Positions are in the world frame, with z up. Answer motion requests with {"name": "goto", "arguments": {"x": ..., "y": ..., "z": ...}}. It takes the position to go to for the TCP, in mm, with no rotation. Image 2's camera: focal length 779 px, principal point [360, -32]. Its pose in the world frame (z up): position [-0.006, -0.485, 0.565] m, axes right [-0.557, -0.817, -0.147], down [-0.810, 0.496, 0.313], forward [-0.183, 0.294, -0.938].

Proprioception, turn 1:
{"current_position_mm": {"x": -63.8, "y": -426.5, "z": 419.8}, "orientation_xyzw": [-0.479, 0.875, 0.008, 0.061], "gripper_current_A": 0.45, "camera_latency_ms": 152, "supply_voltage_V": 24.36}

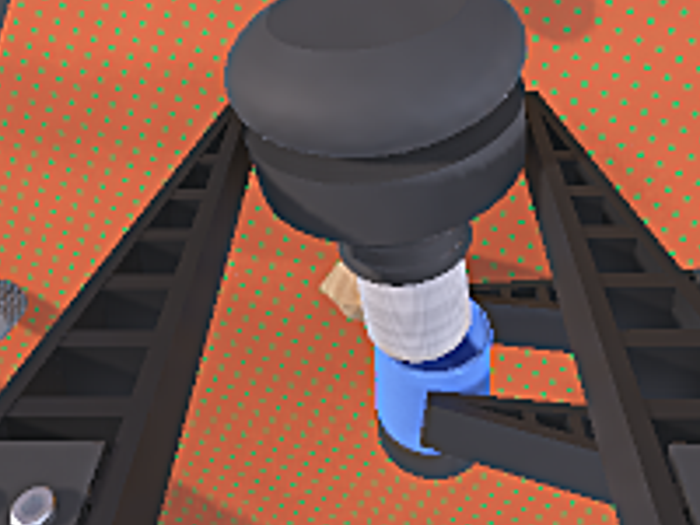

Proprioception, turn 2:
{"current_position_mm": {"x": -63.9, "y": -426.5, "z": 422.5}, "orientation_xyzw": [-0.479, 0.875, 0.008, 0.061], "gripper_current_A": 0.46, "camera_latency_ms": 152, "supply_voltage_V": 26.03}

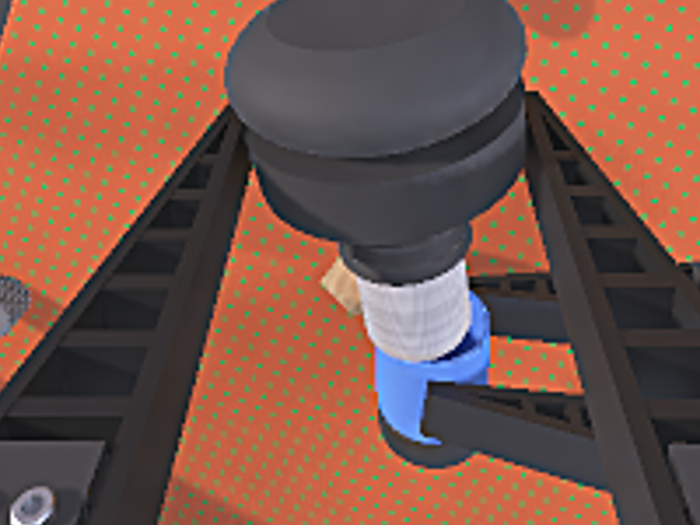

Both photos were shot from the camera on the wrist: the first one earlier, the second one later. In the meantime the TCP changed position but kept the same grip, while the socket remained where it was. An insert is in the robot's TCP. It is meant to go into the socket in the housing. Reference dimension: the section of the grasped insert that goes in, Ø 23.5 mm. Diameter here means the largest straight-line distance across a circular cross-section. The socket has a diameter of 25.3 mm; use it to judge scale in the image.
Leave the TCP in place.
{"name": "goto", "arguments": {"x": -63.9, "y": -426.5, "z": 422.5}}
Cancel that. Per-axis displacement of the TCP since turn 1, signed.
{"x": -0.1, "y": 0.0, "z": 2.7}
